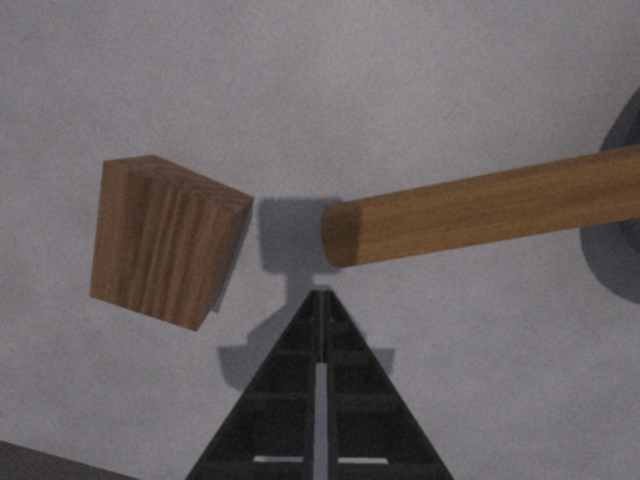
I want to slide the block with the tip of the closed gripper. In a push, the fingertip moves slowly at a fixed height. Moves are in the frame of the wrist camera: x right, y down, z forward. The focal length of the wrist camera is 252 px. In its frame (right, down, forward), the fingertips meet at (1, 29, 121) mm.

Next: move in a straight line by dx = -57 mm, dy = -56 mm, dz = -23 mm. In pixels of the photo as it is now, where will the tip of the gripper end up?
(176, 170)

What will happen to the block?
It slides, and turns counterclockwise by about 50° (seen from above).

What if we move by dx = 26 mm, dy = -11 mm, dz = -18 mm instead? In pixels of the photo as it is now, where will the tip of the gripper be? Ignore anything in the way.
(385, 284)
